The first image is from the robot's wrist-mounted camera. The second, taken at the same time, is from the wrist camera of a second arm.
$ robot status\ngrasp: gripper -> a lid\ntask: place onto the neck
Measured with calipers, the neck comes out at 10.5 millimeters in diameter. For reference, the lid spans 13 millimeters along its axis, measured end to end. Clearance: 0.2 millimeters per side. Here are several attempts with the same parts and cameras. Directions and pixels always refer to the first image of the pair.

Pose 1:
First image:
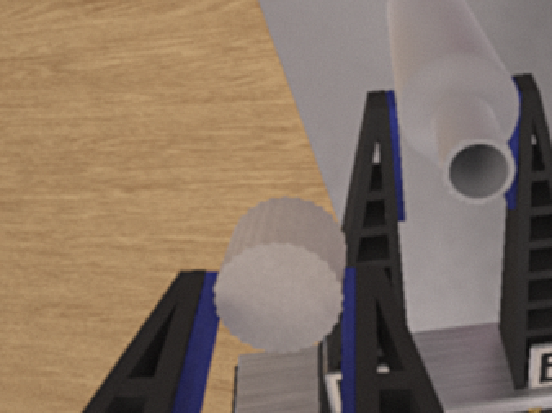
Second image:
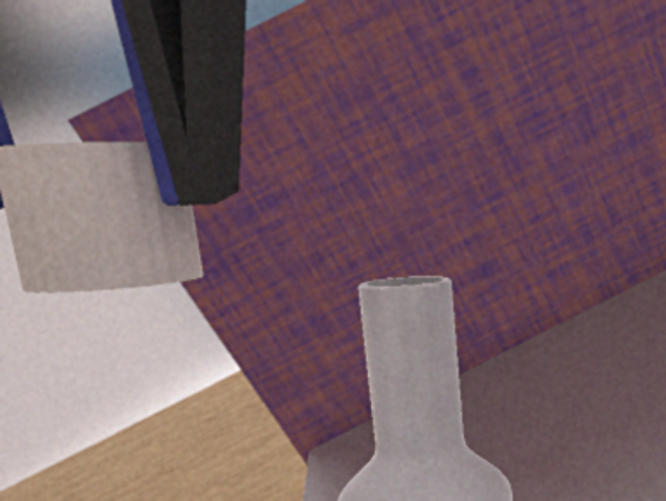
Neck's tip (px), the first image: [478, 171]
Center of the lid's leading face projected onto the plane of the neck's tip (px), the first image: [290, 240]

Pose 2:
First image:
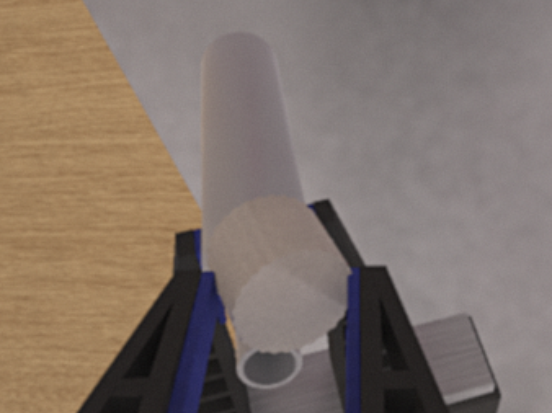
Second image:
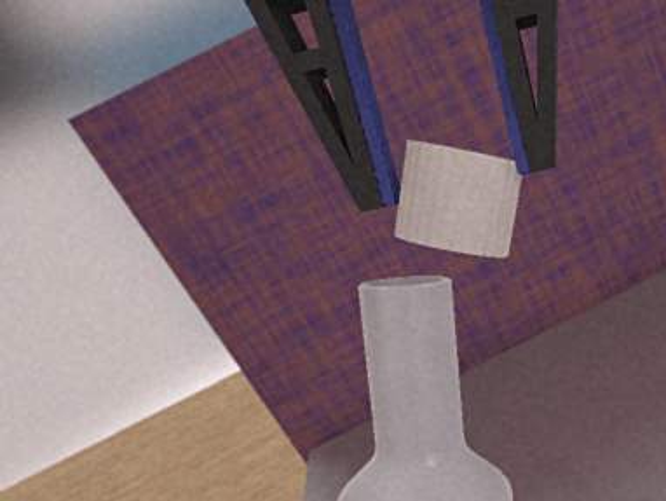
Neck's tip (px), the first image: [270, 366]
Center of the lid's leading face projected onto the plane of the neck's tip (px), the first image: [263, 235]

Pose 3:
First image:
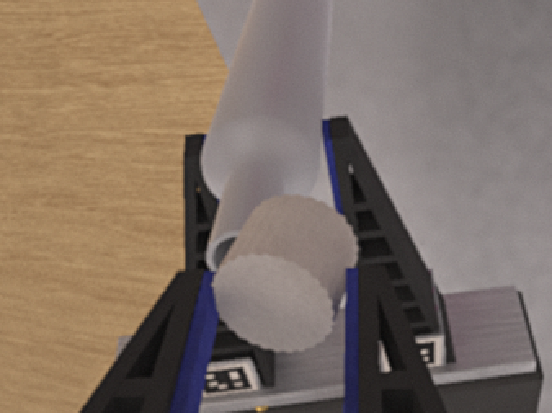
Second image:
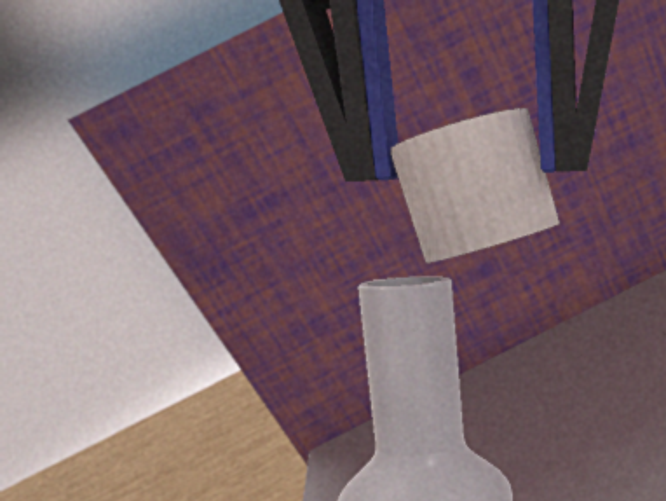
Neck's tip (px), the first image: [241, 259]
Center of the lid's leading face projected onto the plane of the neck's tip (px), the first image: [303, 226]

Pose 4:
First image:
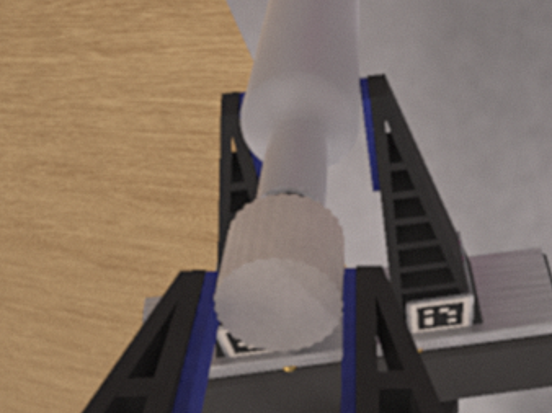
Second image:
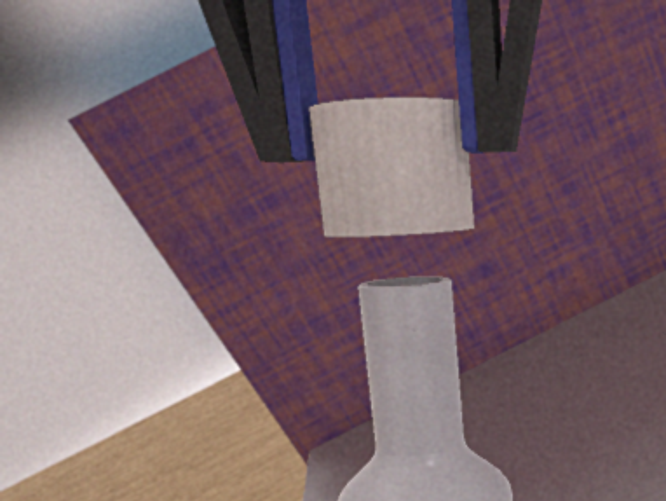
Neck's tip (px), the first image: [289, 215]
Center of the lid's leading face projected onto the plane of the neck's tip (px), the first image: [289, 215]

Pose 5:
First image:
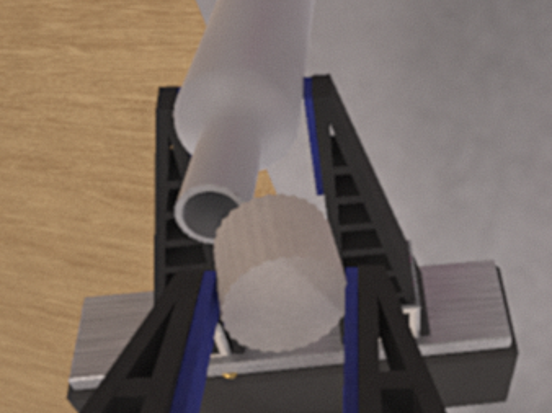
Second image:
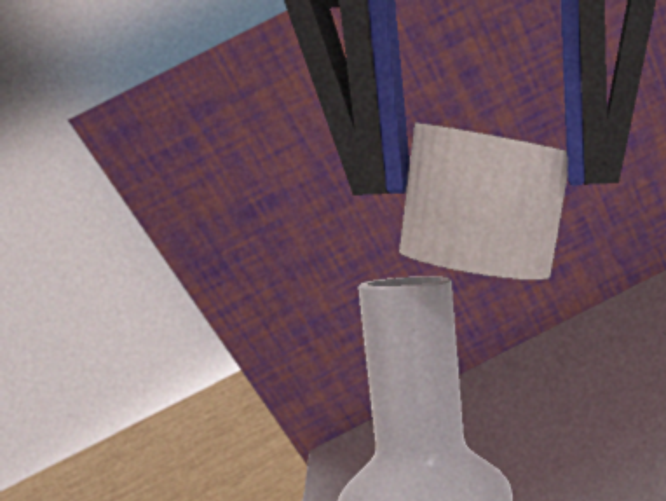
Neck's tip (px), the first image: [212, 215]
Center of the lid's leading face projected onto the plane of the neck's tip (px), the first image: [274, 232]
